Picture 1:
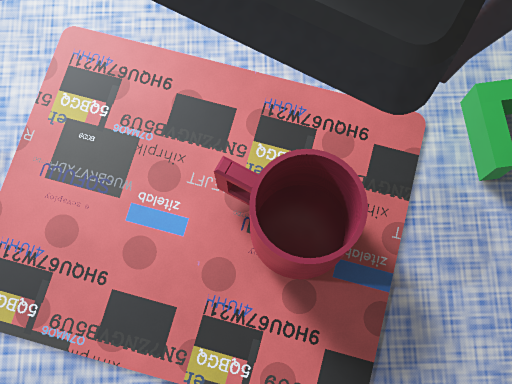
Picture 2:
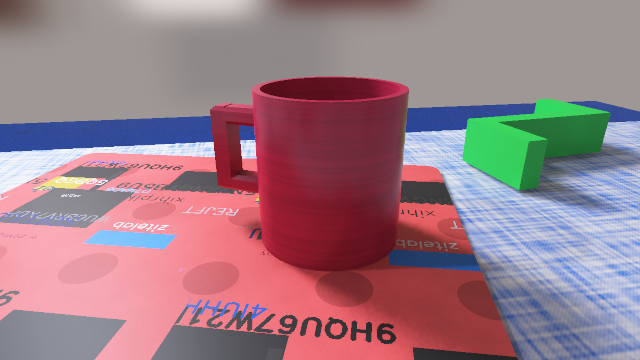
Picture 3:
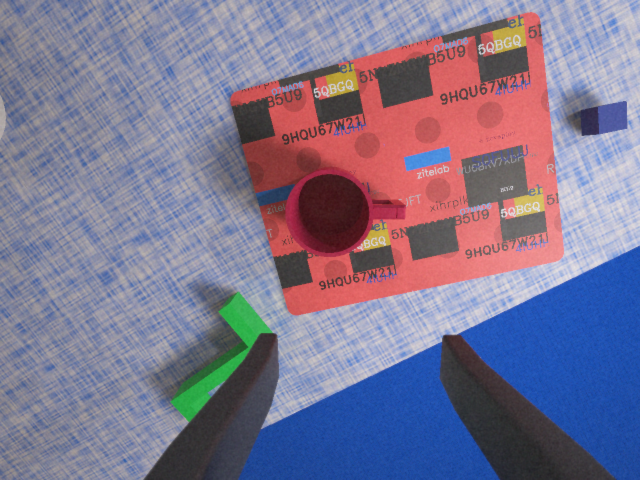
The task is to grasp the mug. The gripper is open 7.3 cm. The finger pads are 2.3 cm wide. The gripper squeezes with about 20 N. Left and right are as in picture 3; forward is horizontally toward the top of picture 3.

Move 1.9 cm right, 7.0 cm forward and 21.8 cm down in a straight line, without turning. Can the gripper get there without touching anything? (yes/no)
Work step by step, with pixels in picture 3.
Path of the gripper's tip: (358, 357) to (366, 175)
Height above the table: 21.6 cm to -0.2 cm
After 18.9 cm, a finger hits the mug at (306, 181).
Answer: no
